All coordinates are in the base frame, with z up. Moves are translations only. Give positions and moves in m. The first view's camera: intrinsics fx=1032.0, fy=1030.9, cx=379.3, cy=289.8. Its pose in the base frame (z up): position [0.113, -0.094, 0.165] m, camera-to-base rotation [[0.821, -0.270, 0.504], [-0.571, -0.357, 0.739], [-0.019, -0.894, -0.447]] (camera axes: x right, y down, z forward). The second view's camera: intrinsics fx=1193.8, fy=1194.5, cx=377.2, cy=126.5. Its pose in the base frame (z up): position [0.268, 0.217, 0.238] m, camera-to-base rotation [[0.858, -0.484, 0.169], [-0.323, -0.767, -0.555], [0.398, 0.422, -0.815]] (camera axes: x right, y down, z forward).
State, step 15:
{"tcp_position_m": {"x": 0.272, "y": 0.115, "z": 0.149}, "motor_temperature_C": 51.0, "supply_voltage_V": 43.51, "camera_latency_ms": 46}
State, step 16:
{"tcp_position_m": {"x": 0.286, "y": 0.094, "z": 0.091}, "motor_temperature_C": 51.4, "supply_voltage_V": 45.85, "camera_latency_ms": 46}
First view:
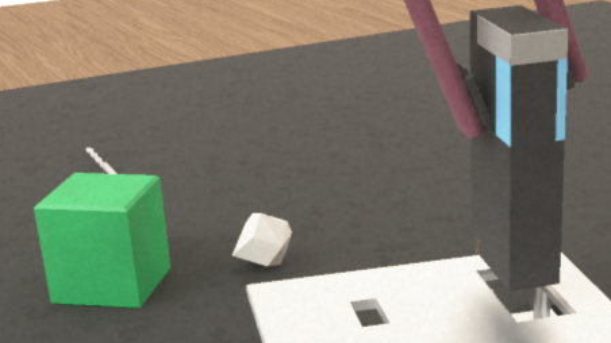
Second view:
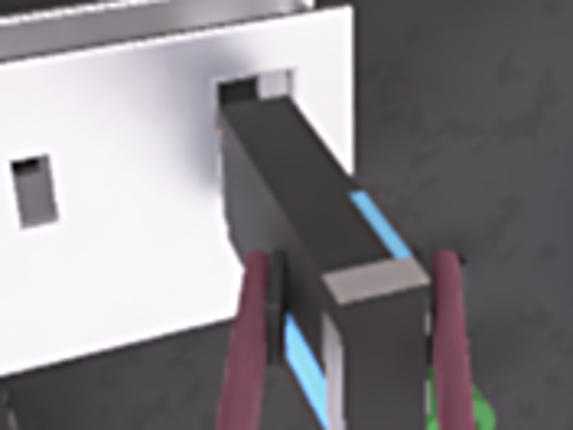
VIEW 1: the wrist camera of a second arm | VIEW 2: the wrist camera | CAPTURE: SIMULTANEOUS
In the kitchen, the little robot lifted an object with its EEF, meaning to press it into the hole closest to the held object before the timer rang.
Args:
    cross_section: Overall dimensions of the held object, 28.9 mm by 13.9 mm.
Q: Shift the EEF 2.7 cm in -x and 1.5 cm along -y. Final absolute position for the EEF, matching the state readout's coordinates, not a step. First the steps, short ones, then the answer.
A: Now at {"x": 0.286, "y": 0.094, "z": 0.091}
Move by {"x": -0.027, "y": -0.015, "z": 0.000}
x: 0.286 - 0.027 = 0.259
y: 0.094 - 0.015 = 0.079
z: 0.091 + 0.000 = 0.091
So: {"x": 0.259, "y": 0.079, "z": 0.091}
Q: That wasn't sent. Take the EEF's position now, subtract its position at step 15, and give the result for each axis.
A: {"x": 0.014, "y": -0.021, "z": -0.058}
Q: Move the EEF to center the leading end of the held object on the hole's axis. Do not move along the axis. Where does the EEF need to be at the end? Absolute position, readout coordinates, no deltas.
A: {"x": 0.289, "y": 0.093, "z": 0.091}
